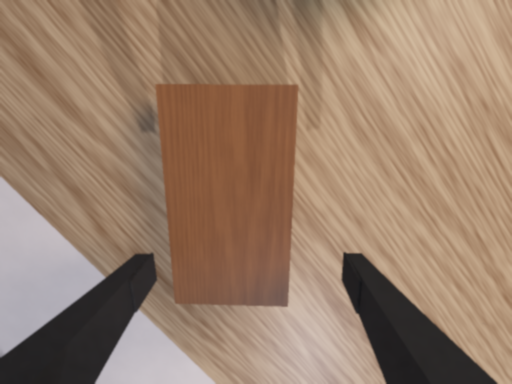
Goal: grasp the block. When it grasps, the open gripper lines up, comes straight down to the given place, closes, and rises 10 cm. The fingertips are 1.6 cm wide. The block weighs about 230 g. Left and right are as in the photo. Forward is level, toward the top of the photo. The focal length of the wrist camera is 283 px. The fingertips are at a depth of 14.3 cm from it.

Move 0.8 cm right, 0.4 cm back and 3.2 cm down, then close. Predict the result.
A finger hits the block on the way in.

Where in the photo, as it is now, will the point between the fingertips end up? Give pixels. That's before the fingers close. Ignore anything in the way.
(264, 244)

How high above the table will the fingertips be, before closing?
2.9 cm
